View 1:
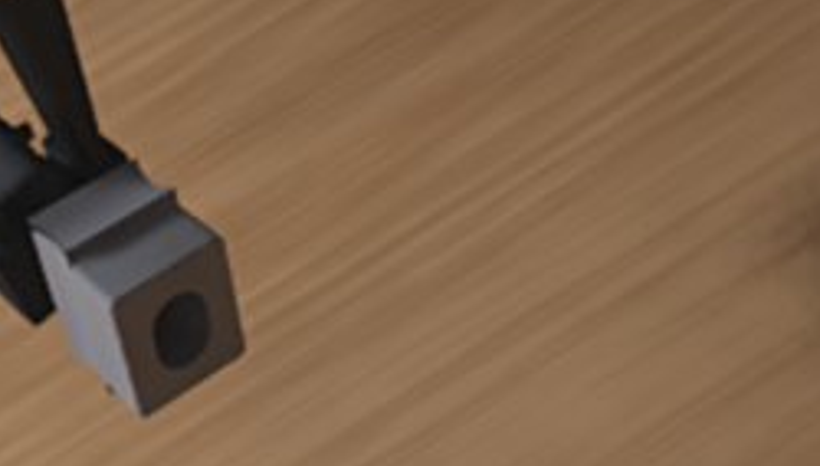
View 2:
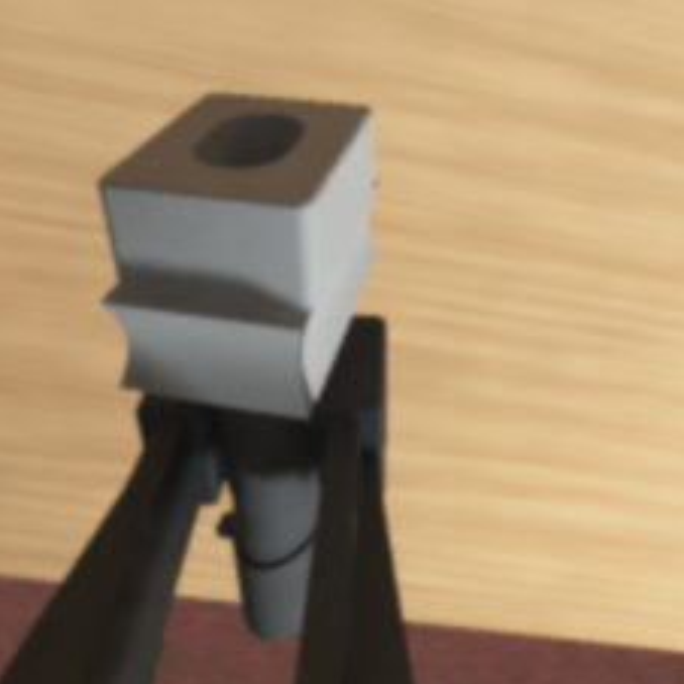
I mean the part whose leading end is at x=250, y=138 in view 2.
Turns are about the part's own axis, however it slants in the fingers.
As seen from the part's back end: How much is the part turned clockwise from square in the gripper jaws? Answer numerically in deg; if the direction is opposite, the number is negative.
-11

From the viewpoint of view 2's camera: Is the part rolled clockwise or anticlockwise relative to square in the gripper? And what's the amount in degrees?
Clockwise, 11°
